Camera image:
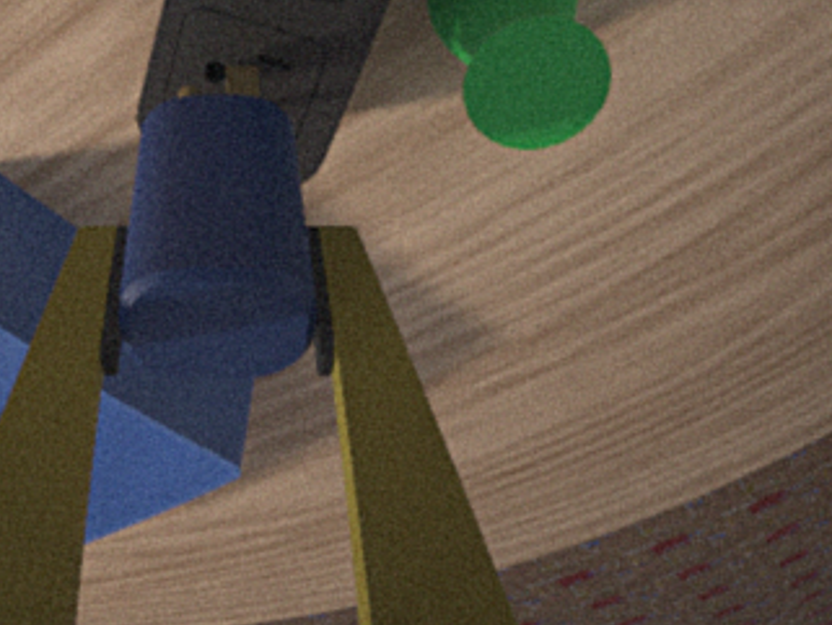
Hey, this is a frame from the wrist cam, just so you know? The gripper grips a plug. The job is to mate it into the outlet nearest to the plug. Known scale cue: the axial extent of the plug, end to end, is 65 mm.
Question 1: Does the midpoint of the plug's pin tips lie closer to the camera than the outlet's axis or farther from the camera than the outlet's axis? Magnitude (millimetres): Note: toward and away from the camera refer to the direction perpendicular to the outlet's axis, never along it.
Farther, 2.0 mm
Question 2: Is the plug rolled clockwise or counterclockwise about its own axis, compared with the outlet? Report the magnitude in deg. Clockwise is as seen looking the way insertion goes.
Counterclockwise, 14°
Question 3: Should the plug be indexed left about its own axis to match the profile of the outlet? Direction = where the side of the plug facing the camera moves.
No
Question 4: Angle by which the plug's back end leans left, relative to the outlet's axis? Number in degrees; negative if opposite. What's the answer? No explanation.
-9
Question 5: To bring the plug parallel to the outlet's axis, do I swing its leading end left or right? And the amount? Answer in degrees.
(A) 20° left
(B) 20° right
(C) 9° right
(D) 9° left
C
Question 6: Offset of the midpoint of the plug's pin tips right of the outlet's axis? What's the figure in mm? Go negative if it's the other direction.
-4.5
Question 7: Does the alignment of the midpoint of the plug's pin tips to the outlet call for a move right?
Yes
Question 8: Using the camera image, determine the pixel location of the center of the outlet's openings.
(242, 80)
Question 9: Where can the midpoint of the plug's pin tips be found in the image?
(217, 93)
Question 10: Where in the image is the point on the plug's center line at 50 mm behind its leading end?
(217, 263)
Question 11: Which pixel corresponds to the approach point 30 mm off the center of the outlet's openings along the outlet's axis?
(223, 162)
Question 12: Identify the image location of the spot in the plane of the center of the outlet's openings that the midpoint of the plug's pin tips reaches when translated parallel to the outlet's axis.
(220, 82)
